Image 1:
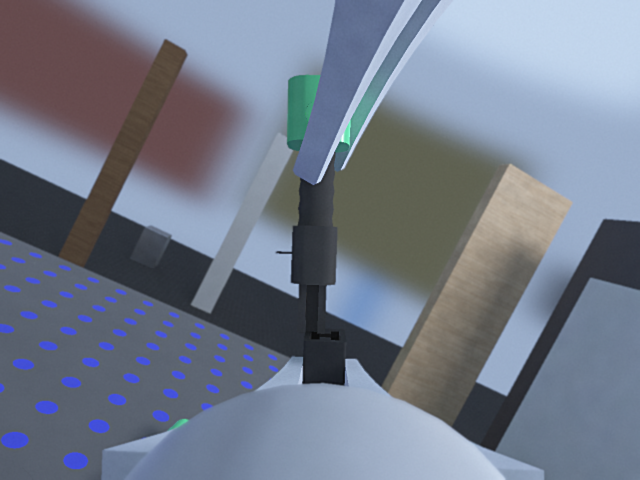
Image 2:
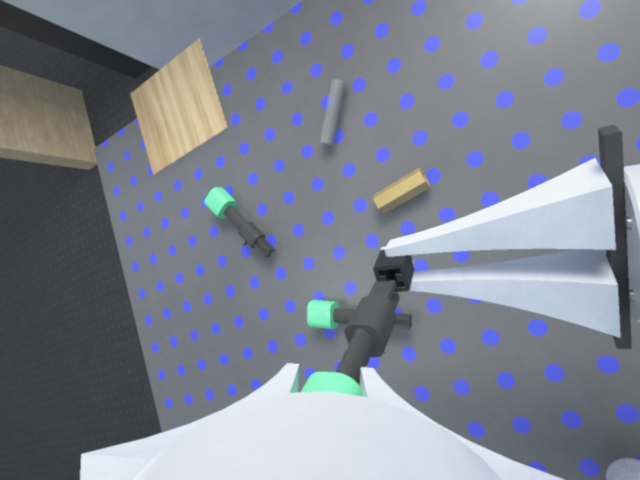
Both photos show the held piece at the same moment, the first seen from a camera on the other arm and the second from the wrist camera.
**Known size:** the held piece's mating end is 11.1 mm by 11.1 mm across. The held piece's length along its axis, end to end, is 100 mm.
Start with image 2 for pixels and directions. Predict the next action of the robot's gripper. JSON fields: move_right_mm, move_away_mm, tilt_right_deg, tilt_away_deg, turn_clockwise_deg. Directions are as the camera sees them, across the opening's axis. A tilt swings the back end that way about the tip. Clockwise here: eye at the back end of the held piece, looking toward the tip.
{"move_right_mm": 0.2, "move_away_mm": -6.5, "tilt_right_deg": 4, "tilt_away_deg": -2, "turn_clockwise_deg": 0}
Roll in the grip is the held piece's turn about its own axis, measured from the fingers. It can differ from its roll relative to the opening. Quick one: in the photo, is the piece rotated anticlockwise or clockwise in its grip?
It's rotated anticlockwise in its grip.
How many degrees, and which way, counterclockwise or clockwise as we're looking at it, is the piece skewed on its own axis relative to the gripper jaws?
20.6 degrees counterclockwise
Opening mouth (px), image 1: (325, 334)
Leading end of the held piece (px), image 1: (311, 330)
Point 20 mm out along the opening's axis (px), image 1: (326, 285)
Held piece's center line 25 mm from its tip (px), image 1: (313, 269)
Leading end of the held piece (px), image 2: (387, 289)
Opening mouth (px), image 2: (391, 279)
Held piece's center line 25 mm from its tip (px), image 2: (374, 317)
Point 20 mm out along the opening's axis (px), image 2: (384, 300)
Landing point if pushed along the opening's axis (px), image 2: (388, 288)
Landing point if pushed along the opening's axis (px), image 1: (311, 331)
